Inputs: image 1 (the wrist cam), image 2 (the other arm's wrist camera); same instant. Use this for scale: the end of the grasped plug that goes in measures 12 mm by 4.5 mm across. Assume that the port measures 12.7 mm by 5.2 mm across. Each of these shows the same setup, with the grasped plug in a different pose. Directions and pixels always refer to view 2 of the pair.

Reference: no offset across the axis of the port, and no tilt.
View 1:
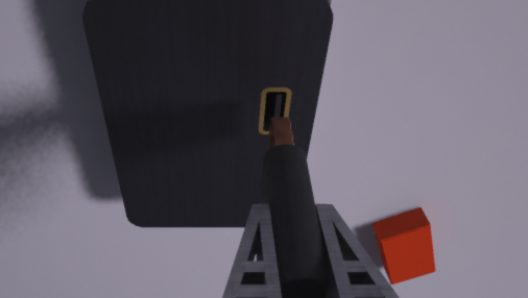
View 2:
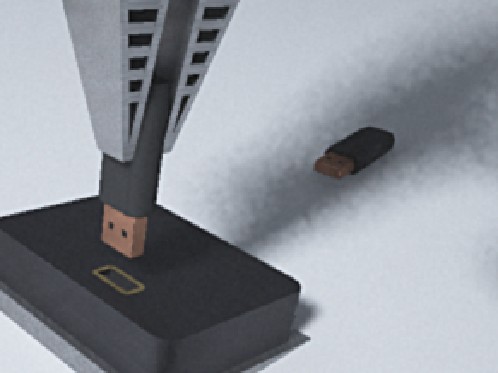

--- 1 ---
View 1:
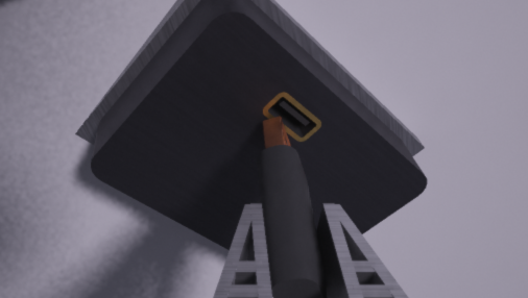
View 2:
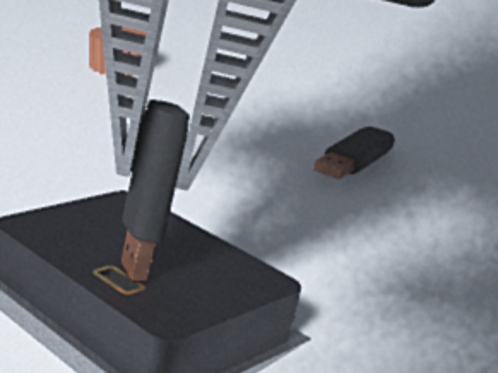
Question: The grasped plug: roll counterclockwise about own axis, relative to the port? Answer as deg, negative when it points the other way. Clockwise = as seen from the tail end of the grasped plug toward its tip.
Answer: -27
